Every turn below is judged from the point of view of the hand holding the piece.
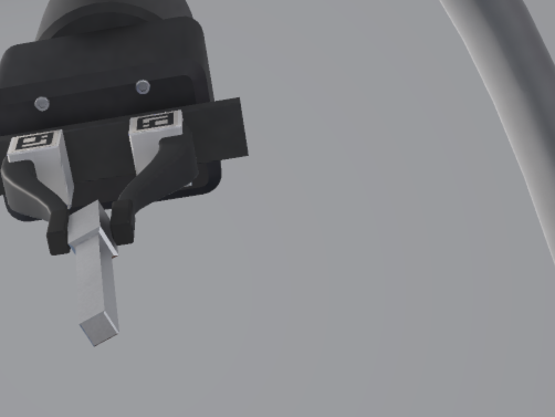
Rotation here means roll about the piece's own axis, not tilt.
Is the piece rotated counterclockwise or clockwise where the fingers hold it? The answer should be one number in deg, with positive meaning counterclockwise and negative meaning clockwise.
-20
